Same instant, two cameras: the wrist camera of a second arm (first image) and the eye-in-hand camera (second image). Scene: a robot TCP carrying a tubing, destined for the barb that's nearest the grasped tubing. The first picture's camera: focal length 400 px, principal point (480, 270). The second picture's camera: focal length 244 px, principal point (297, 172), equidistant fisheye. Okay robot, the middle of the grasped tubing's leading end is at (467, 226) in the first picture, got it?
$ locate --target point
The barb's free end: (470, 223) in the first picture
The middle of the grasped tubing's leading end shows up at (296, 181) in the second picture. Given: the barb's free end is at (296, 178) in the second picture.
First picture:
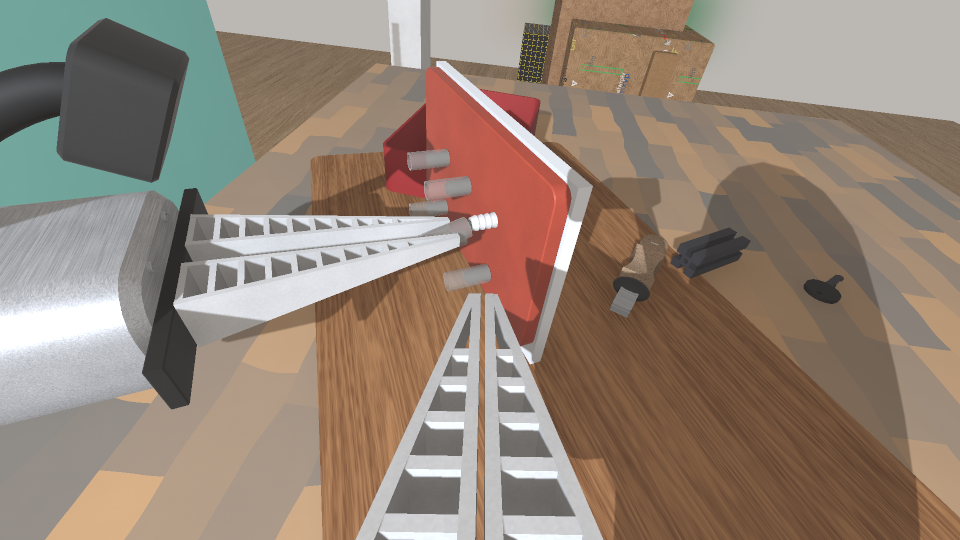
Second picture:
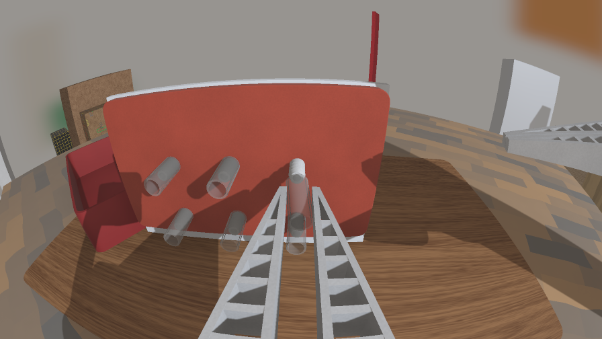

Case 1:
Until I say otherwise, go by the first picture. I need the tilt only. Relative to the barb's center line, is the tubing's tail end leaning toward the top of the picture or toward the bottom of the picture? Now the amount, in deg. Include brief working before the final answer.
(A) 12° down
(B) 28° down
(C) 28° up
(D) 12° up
Leading end at (467, 226)
10 mm back along its center line: (451, 233)
If it were straight, that would be at (450, 229)
The difference has a component of 4.0 px toward the bottom of the picture
At about 1.88 px/mm, that's 4.0 / 1.88 = 2.1 mm
Its tail end leans asin(2.1 / 10) = 12° that way, so its leading end points toward the top of the picture
Answer: A

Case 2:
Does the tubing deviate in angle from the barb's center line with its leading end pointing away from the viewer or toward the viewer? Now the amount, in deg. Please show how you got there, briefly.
Leading end at (467, 226)
10 mm back along its center line: (451, 233)
If it were straight, that would be at (450, 229)
The difference has a component of 0.3 px away from the viewer
At about 0.55 px/mm, that's 0.3 / 0.55 = 0.5 mm
Its tail end leans asin(0.5 / 10) = 3° that way, so its leading end points toward the viewer
Answer: 3° toward

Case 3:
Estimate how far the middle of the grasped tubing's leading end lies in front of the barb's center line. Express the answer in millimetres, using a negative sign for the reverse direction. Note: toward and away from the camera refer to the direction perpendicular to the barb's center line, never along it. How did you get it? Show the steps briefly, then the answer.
The first picture: leading end at (467, 226), barb at (470, 223)
The second picture: leading end at (296, 181), barb at (296, 178)
Let g be the gap along the axis, d the offset away from the first picture's camera, and s the offset downward in the first picture
s ≈ 1.2 mm
In the first picture it looks 1.6 mm out along the axis: 0.94 g + 0.34 d = 1.6
In the second picture it looks 0.0 mm across the axis (right is positive): -0.78 d + 0.62 s = 0.0
Solving: g = 1.4 mm, d = 1.0 mm
Answer: -1.0
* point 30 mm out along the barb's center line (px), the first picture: (416, 233)
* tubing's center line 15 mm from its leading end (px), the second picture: (299, 203)
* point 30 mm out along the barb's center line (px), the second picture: (295, 214)
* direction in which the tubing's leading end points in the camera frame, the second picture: [-0.08, -0.65, 0.76]
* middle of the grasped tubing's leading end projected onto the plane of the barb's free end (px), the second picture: (296, 180)
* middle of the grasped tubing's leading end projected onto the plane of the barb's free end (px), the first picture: (470, 226)
